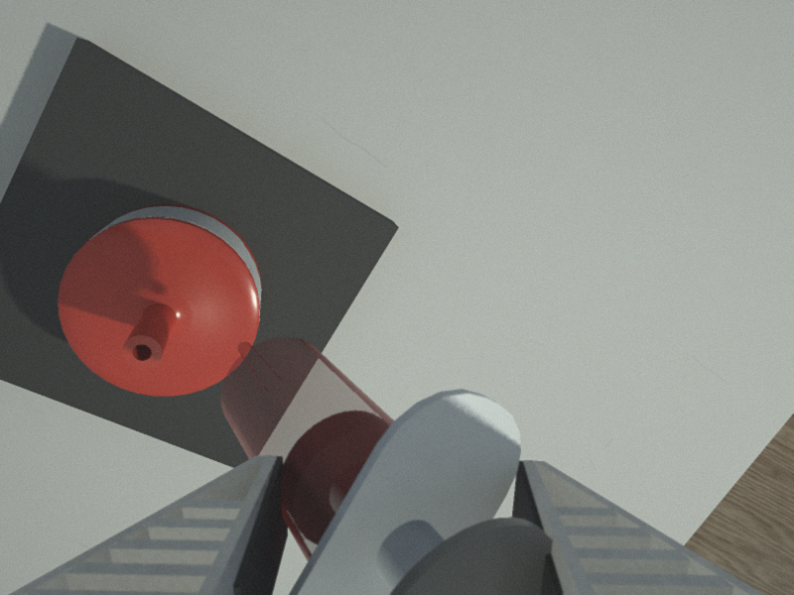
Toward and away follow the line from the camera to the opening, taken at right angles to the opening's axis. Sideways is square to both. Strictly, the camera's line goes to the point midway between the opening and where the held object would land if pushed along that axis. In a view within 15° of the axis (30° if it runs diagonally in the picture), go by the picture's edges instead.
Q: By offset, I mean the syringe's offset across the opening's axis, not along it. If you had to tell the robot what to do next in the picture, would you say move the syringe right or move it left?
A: I'd say move it left.

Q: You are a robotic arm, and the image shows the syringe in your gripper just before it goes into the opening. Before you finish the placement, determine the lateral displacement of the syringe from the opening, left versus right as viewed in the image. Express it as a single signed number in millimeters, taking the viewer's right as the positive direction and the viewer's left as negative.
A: +22 mm

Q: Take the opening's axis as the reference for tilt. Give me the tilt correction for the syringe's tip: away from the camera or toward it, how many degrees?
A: Toward the camera, 7.3°

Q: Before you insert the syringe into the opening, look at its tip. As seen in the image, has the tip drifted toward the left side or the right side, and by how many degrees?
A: The left side, 17.4 degrees

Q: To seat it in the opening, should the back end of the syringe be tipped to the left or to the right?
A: left

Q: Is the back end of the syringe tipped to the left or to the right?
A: right
